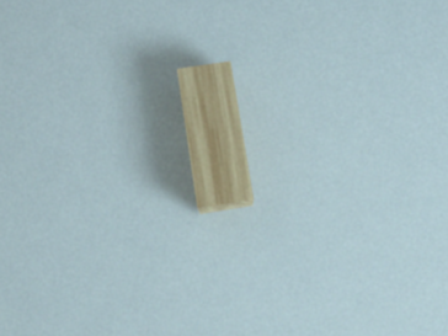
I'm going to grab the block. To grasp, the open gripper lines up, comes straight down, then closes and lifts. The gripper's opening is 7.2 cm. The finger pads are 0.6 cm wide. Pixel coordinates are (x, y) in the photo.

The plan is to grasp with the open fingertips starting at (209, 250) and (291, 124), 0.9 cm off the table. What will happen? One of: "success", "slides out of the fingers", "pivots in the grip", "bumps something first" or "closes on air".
slides out of the fingers
